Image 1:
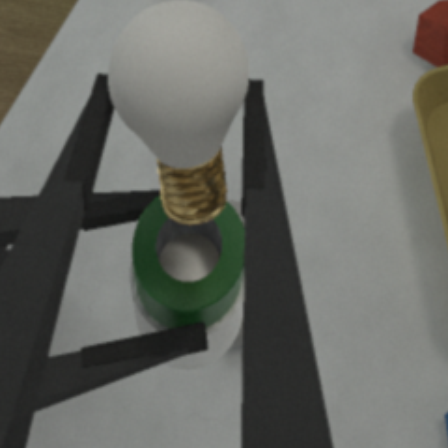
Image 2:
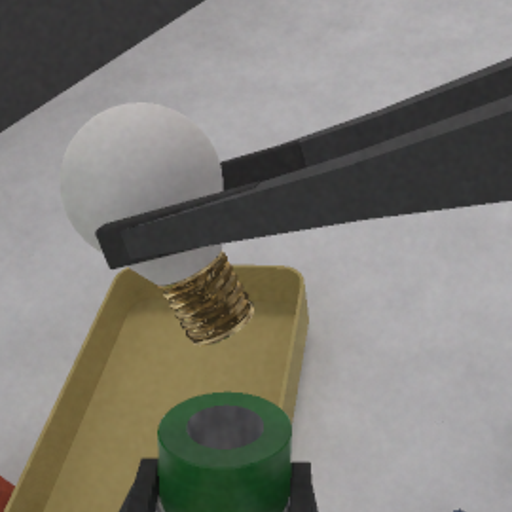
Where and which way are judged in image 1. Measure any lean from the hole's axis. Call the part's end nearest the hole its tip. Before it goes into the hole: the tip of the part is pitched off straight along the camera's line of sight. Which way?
Toward the lens

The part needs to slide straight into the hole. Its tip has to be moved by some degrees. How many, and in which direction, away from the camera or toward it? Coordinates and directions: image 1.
26 degrees, away from the camera.

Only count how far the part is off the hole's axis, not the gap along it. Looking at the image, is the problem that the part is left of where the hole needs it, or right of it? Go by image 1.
It's right of it.

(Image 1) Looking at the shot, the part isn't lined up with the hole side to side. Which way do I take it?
Left

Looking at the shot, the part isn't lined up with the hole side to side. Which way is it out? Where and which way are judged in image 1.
Right

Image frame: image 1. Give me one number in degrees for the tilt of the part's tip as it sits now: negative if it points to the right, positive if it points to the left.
-6°

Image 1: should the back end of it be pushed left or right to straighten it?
right

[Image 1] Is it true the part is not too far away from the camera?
No

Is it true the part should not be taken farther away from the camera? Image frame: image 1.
Yes

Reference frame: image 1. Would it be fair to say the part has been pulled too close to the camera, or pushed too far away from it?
pushed
